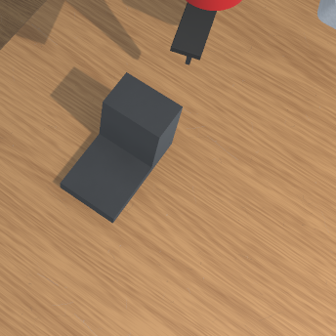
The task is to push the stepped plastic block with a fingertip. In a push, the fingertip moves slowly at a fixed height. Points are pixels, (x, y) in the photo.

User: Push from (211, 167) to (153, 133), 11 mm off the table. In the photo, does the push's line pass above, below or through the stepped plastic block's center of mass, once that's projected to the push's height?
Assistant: Above it

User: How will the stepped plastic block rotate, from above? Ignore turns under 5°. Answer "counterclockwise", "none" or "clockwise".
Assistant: counterclockwise
